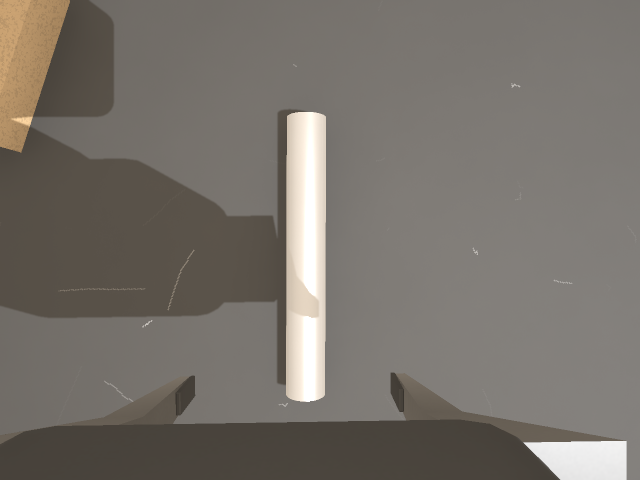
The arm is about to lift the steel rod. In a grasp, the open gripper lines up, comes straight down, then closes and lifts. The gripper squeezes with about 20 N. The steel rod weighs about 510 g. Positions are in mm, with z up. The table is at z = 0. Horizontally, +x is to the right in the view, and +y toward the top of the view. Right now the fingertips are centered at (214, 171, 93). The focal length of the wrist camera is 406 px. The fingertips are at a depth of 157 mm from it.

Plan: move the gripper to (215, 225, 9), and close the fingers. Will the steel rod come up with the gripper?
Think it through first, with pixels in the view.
Open fingertips: (239, 240) and (366, 239)
Their height above the table: 9 mm
Way in: clear.
The fingers overlap it by 14 mm from their tips.
Width at the pads: 22 mm
Once gripped, the pads press on it head-on.
Weight: about 510 g
Center of mass: (306, 256), 9 mm horizontally from the middle of where it's gripped
The pads can hold that.
Answer: Yes

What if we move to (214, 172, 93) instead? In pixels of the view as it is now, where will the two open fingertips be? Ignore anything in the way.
(195, 382) and (390, 379)

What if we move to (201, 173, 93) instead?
(160, 379) and (355, 376)

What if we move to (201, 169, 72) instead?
(178, 373) and (350, 370)

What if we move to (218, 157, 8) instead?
(245, 355) and (371, 353)
